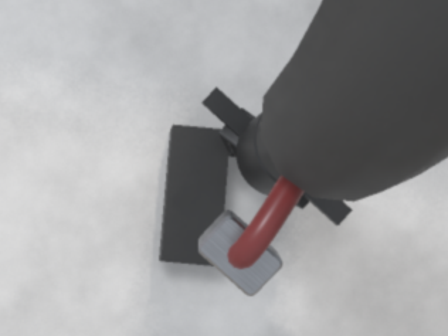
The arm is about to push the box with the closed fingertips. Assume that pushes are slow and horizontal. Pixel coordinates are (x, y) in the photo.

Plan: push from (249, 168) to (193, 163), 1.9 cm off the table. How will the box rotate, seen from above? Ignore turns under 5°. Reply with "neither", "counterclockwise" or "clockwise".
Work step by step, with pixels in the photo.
In the photo, it goes mostly left.
The center of mass is at (194, 196).
The push's line passes above the center of mass.
Pushing left, above the center of mass, turns it counterclockwise.
Answer: counterclockwise
